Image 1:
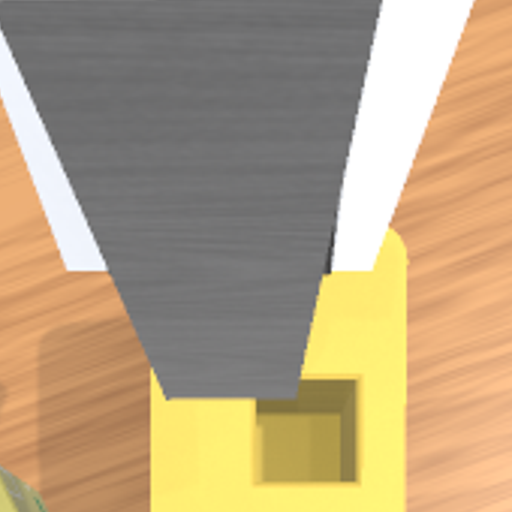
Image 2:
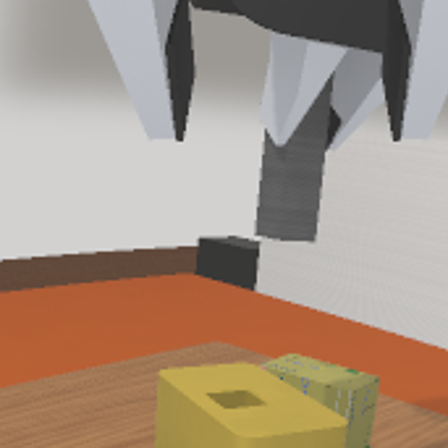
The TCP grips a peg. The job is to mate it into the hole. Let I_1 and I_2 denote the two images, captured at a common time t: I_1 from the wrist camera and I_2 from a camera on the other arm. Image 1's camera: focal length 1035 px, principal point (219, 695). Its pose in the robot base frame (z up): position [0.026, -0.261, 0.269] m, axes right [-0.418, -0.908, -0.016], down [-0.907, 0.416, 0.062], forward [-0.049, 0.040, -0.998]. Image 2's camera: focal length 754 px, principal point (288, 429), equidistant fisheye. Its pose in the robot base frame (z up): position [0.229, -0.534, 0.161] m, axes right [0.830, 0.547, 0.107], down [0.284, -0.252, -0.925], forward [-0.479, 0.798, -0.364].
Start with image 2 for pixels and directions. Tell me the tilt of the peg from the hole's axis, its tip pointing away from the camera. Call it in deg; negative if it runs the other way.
-2
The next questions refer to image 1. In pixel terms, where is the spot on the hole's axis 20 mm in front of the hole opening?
(314, 409)
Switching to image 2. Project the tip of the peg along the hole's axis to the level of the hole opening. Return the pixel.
(268, 394)
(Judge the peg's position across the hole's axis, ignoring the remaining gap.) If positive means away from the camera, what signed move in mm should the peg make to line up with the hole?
-7 mm
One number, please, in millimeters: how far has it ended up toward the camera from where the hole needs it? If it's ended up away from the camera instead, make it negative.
-7 mm
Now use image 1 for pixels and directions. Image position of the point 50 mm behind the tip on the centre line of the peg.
(218, 191)
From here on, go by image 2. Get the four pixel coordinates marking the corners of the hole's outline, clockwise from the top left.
(204, 391), (246, 387), (270, 403), (226, 408)
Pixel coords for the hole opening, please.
(236, 397)
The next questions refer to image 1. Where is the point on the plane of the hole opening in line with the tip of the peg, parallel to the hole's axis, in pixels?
(232, 428)
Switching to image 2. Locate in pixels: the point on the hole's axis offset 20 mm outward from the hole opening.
(241, 351)
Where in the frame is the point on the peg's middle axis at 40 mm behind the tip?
(295, 140)
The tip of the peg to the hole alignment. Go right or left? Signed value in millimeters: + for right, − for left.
-13
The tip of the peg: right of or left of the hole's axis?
Right
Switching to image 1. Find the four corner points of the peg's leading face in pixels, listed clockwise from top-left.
(165, 265), (296, 264), (295, 398), (166, 399)
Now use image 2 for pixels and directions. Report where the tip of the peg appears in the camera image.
(284, 238)
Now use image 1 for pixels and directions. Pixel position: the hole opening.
(306, 430)
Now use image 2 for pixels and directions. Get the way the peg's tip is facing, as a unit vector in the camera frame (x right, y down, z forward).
[-0.10, 0.94, 0.33]
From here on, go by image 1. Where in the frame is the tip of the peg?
(230, 332)
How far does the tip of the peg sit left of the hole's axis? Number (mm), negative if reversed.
15
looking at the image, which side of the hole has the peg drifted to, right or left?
left
